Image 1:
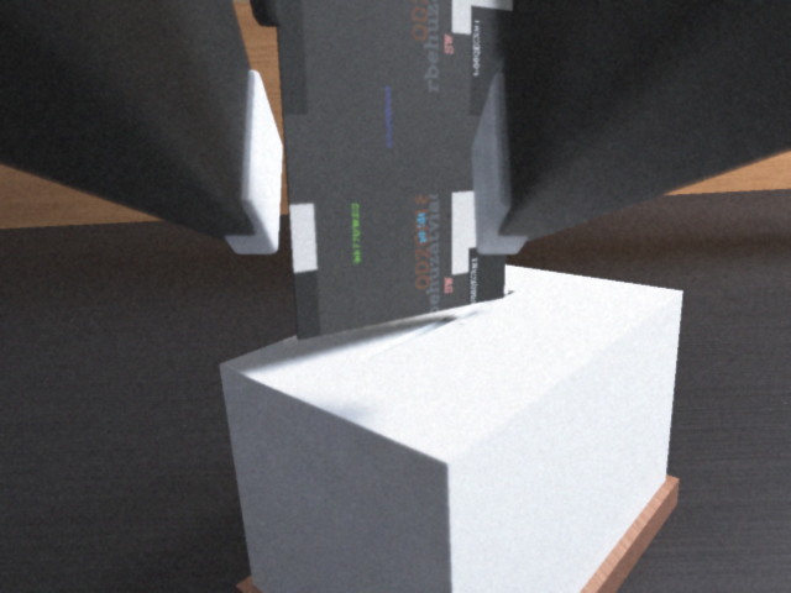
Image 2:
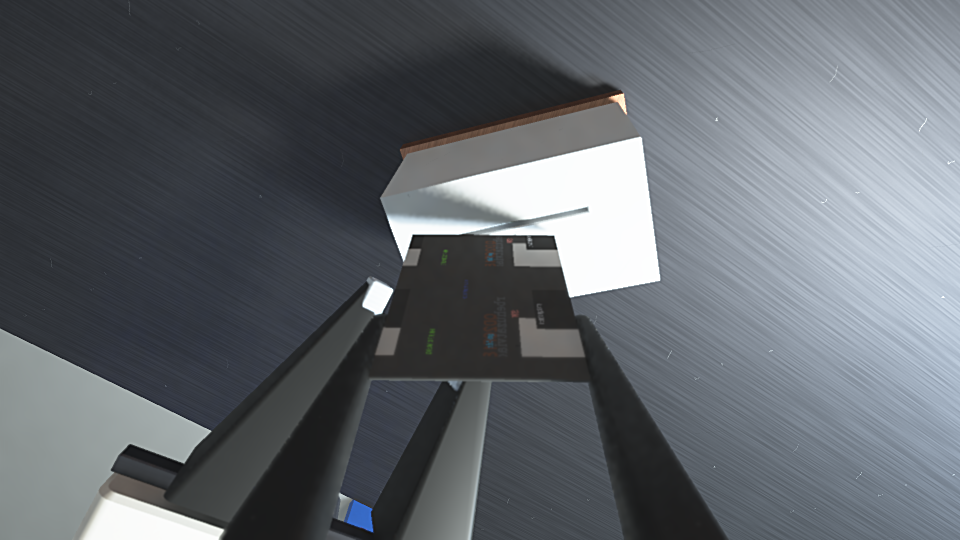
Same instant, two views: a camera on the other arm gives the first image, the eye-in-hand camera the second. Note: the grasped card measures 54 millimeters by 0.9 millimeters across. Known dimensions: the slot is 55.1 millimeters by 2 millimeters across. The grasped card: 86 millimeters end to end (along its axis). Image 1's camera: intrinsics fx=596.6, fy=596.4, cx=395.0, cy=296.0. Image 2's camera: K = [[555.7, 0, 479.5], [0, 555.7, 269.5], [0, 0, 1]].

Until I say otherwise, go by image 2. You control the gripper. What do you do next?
Swing the grasped card's back end 3 degrees to the left, pivoting on its tip. Roll it 15 degrees anticlockwise, as seen from its back end. Shift the grasped card 11.9 mm to the right and 3.7 mm nearer to the camera. Then push it straight in.
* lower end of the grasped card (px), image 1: (411, 316)
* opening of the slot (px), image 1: (448, 319)
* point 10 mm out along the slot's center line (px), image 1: (447, 278)
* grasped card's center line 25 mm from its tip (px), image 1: (409, 202)
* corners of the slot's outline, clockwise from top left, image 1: (363, 355), (507, 290), (513, 291), (370, 358)
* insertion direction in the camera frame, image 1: [0.05, 0.95, 0.30]
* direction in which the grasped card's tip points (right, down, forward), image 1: [0.02, 0.97, 0.25]
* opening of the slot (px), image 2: (515, 224)
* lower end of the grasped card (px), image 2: (483, 235)
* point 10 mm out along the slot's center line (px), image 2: (515, 236)
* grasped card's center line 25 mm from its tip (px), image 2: (482, 265)
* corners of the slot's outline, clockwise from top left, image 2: (447, 236), (586, 207), (587, 212), (448, 241)
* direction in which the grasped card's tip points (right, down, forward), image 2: [0.02, -0.47, 0.88]
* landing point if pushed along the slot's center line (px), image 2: (484, 230)
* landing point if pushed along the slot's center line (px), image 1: (412, 335)
